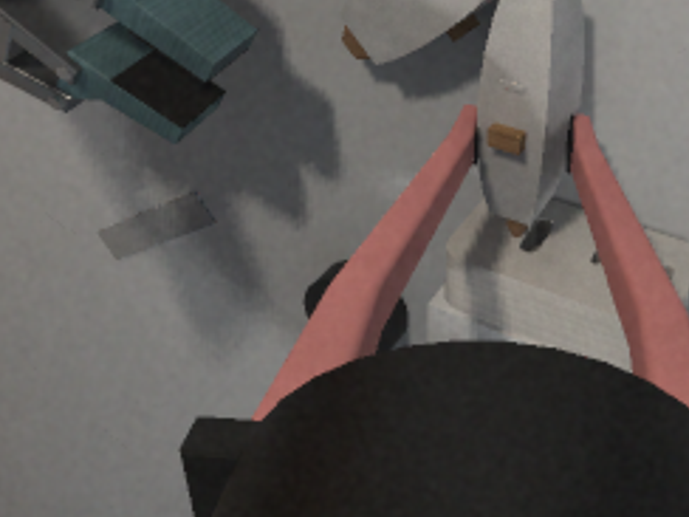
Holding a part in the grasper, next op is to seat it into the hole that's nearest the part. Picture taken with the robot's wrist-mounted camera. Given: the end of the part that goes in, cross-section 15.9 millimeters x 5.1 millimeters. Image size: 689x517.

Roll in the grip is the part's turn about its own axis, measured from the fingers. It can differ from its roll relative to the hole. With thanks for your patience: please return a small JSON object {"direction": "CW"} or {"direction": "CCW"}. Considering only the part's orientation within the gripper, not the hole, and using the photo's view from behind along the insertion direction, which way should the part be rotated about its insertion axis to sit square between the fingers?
{"direction": "CCW"}
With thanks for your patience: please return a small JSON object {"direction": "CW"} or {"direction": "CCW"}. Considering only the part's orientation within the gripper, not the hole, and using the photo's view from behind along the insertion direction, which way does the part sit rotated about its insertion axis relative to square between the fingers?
{"direction": "CW"}
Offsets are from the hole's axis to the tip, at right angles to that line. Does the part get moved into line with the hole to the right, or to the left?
right
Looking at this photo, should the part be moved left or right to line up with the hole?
It should be moved right.
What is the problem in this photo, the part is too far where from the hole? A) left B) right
A
